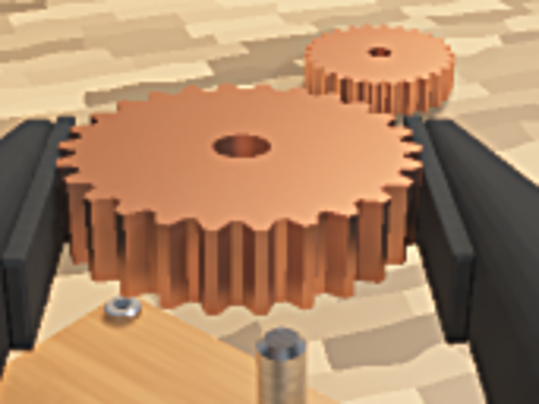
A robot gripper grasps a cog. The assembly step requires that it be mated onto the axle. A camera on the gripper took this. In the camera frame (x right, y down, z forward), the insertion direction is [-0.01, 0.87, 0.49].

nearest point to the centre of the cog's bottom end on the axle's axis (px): [279, 221]
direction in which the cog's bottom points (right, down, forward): [-0.03, 0.91, 0.42]
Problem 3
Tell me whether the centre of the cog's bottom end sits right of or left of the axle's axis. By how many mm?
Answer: left, 4 mm
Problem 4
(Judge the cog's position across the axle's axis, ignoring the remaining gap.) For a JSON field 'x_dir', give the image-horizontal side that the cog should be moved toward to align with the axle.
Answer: right
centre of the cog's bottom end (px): [241, 222]
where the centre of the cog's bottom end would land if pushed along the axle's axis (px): [245, 338]
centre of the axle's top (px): [281, 337]
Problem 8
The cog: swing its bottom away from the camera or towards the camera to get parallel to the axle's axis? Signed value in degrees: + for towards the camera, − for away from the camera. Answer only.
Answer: -4.4
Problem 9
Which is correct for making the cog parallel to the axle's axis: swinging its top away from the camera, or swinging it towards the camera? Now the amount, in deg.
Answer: towards, 4.4°
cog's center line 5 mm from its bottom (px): [241, 183]
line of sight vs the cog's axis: 62.6°
